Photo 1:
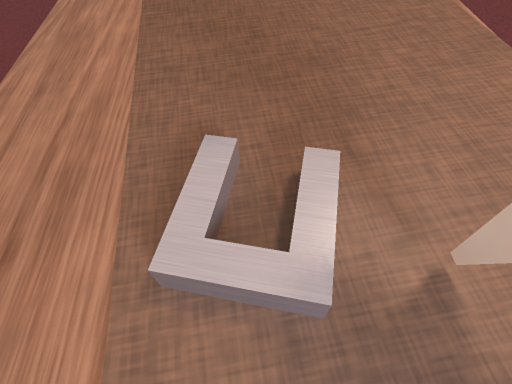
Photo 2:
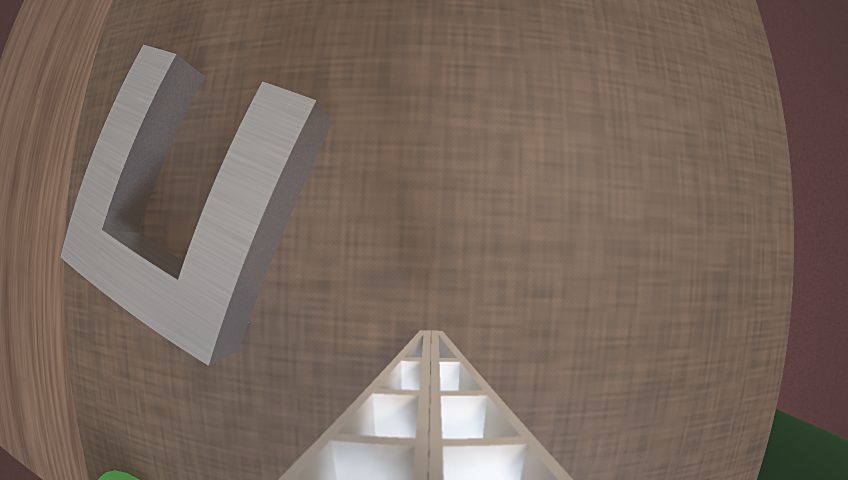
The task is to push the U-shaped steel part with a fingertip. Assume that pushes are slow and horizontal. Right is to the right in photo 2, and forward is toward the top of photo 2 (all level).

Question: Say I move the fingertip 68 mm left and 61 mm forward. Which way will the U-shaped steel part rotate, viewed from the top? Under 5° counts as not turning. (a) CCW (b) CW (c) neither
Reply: a
